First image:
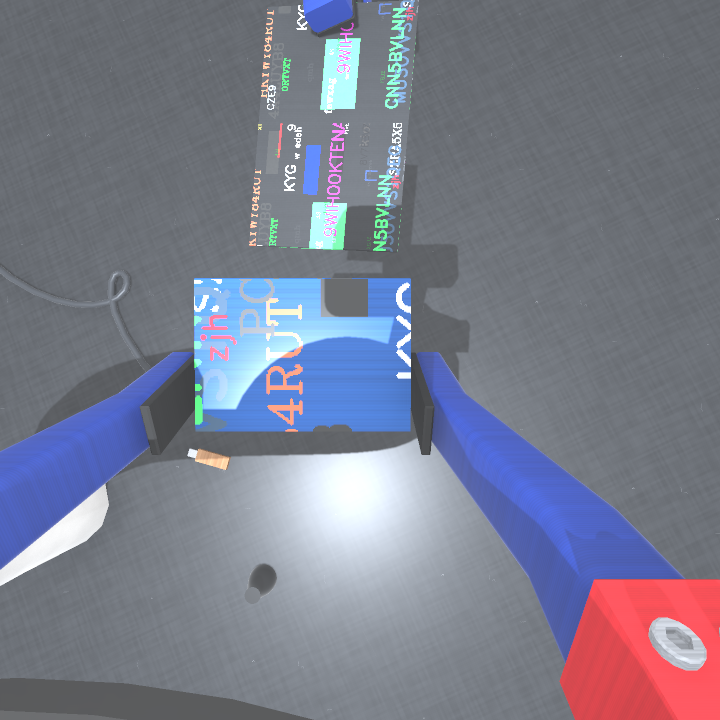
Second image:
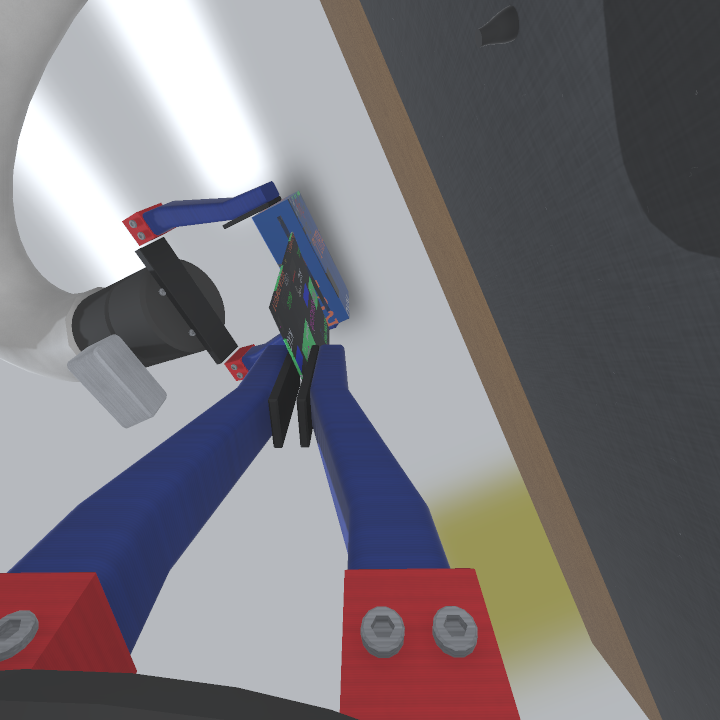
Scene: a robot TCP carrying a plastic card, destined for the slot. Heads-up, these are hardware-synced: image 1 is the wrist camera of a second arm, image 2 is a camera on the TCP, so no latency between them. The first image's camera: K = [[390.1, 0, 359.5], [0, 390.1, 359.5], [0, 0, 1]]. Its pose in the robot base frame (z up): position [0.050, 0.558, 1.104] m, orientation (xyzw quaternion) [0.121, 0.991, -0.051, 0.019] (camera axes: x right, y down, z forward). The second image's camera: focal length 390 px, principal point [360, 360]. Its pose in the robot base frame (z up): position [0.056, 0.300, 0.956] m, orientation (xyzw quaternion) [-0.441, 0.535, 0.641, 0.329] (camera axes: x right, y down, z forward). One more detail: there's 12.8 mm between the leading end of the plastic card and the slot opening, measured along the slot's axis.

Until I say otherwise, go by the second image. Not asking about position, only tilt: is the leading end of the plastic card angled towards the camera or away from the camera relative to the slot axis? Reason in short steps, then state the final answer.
If it were straight, the plastic card would be seen about 17° from end-on
It's seen about 21° from end-on
Its tail end leans 21 - 17 = 4° away from the camera, so its leading end points towards the camera
So: towards

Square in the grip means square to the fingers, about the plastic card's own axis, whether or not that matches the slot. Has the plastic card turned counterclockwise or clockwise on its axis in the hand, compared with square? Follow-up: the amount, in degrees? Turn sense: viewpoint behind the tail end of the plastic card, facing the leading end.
counterclockwise, 16°

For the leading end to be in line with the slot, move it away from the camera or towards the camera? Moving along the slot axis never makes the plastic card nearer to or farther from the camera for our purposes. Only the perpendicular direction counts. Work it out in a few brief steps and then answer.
The second image: leading end at [311, 283], slot at [305, 266]
The first image: leading end at [321, 248], slot at [302, 284]
Let g be the gap along the axis, d the offset away from the second image's camera, and s the offset to the right in the second image
s ≈ 5.6 mm
In the second image it looks 6.9 mm out along the axis: 0.26 g + 0.96 d - 0.05 s = 6.9
In the first image it looks 12.5 mm out along the axis: 0.99 g + 0.13 d - 0.1 s = 12.5
Solving: g = 12.7 mm, d = 4.1 mm
So: towards

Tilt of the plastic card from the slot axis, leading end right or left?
left

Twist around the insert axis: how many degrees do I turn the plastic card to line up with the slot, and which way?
8°, counterclockwise

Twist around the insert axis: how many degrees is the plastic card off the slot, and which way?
8°, clockwise

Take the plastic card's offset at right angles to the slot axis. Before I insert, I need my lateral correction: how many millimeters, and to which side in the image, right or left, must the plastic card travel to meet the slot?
5.6 mm, left

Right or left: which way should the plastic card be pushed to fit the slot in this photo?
It should be pushed to the left.
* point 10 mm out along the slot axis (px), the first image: [302, 255]
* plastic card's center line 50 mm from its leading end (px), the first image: [333, 107]
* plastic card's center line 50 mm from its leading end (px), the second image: [307, 329]
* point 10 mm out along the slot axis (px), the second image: [303, 271]
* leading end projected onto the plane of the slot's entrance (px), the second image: [313, 276]
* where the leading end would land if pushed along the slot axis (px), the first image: [321, 285]

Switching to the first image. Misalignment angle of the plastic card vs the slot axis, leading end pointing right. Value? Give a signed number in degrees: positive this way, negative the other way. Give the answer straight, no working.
-5

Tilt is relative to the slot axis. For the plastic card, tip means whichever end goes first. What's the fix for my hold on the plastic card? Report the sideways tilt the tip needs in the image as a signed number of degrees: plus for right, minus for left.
5°
